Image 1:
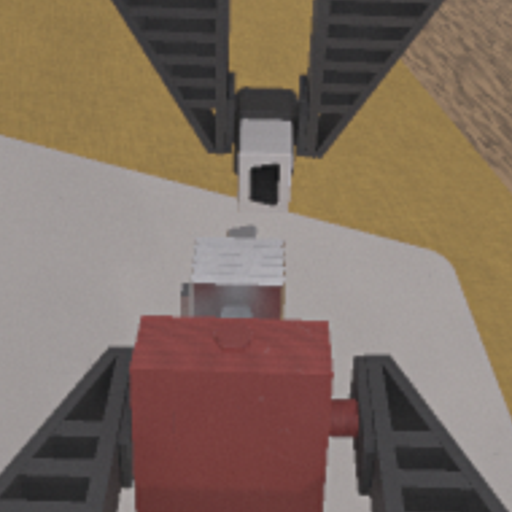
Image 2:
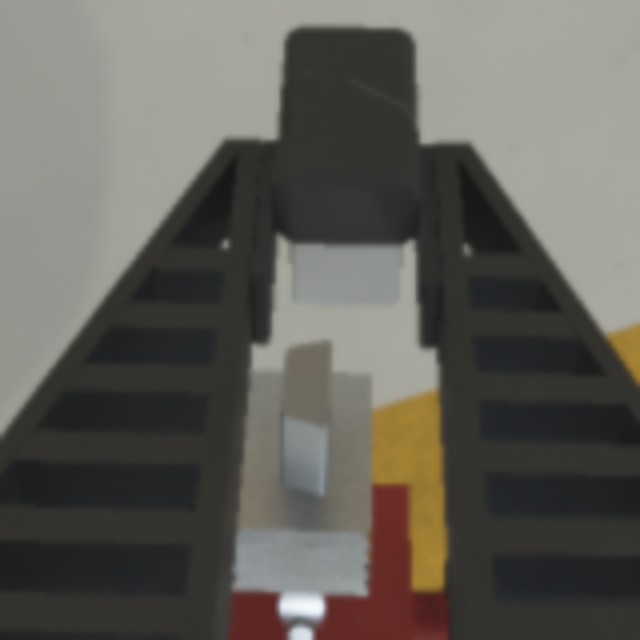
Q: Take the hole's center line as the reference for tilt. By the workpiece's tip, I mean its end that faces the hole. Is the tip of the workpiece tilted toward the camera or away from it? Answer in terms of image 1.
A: away

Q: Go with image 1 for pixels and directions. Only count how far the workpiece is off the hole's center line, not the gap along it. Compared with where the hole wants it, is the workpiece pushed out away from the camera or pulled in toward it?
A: Pulled in

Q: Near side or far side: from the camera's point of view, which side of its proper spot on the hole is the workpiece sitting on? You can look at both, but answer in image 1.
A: Near side

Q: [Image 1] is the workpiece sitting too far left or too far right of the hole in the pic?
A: too far left

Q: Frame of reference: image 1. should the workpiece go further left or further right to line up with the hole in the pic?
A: further right

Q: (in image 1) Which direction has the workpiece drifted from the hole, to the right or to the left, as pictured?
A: It has drifted to the left.
